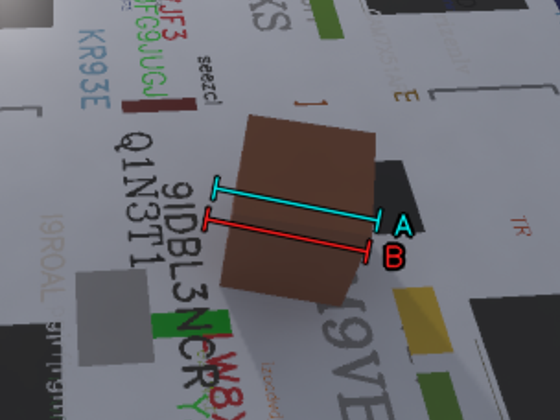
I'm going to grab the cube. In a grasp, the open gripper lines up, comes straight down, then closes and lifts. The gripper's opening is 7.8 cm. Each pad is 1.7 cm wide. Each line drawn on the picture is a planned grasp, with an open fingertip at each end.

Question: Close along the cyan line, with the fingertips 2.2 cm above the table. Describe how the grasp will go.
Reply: It's held firmly, and lifts cleanly.
